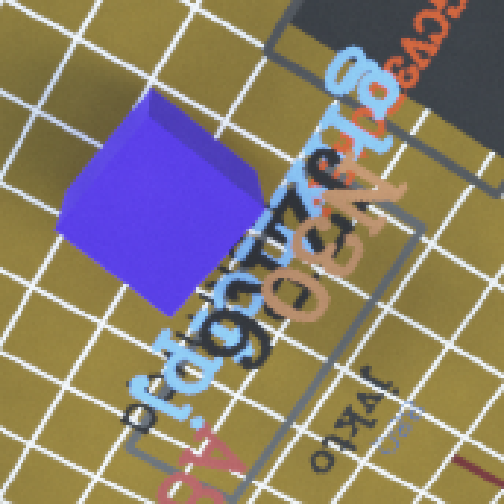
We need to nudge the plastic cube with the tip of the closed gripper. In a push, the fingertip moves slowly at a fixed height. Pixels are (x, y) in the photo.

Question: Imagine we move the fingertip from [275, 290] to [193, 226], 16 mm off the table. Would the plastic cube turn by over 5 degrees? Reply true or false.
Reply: false
